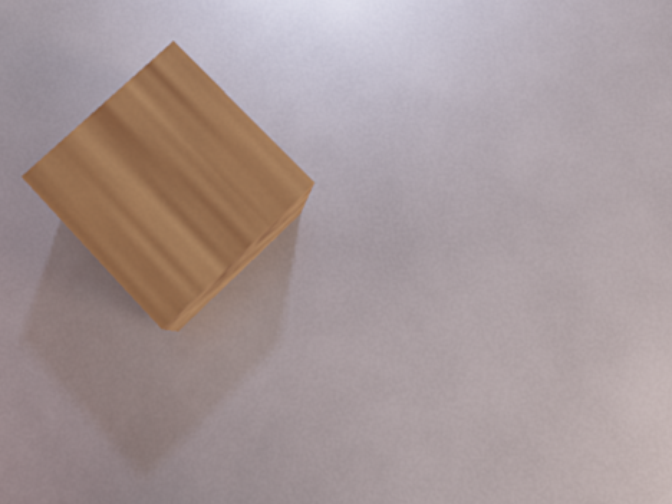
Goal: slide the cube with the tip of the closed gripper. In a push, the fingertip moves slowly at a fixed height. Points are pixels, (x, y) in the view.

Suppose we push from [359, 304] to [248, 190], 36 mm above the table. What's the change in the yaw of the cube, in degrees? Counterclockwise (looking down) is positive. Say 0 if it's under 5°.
18
